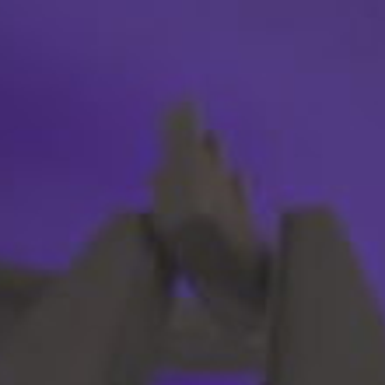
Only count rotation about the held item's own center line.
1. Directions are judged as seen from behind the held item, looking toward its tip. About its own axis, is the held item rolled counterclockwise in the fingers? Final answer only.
yes
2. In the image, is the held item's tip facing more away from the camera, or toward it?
away
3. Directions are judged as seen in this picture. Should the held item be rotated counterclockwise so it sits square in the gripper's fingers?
no
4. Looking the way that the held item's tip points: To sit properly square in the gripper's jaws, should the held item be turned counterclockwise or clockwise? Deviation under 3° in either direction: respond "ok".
clockwise
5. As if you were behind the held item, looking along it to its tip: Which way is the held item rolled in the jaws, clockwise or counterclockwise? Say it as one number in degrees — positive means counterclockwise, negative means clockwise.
+26
